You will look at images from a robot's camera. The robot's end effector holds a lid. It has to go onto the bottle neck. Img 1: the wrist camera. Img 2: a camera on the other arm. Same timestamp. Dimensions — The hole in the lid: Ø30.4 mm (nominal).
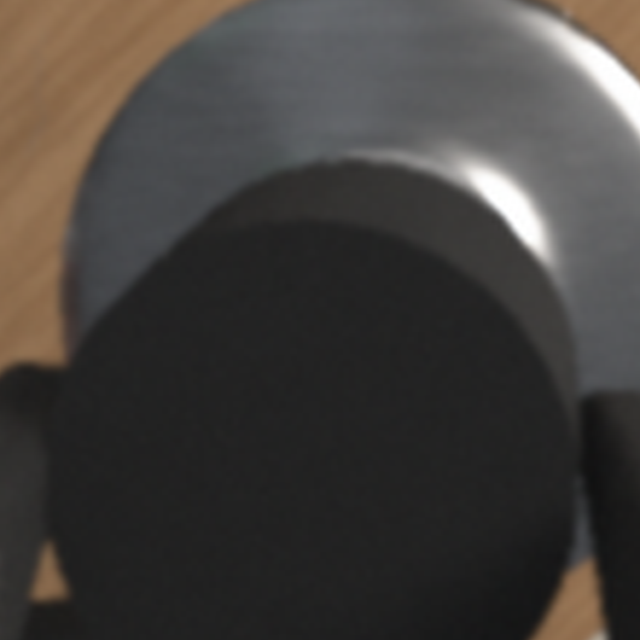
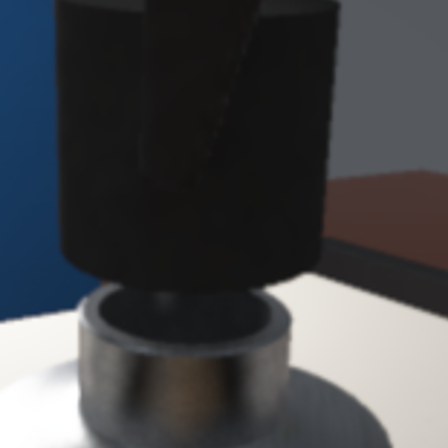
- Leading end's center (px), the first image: (356,376)
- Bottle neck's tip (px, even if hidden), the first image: (365,347)
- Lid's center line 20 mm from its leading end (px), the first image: (328,441)
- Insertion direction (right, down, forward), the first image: [0.08, -0.08, 0.99]
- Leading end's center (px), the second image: (190,247)
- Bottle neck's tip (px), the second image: (185,309)
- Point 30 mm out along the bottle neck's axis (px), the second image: (193,82)
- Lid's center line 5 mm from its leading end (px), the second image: (191,210)
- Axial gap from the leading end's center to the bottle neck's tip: 9 mm
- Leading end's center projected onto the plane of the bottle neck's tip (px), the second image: (188,309)
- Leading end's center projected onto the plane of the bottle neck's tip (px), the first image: (366,352)
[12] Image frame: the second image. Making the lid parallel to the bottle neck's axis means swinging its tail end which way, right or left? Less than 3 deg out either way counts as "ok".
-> ok
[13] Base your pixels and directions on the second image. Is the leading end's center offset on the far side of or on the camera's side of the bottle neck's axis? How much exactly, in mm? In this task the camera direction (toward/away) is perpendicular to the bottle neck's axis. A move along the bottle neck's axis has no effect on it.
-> 0 mm
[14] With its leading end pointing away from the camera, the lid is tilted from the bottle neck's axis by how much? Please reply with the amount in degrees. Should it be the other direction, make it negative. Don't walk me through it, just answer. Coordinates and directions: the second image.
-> 0
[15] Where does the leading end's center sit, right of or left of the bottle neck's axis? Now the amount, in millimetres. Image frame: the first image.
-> 0 mm
